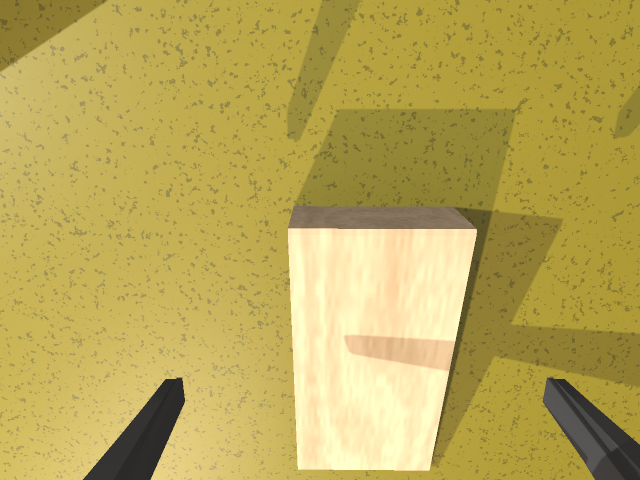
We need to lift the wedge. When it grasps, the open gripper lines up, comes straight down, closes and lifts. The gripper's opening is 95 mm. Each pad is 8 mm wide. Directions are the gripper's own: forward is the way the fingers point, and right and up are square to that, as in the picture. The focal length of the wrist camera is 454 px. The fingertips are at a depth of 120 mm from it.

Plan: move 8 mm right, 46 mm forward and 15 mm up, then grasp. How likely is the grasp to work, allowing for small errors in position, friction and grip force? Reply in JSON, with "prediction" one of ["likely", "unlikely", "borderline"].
{"prediction": "likely"}
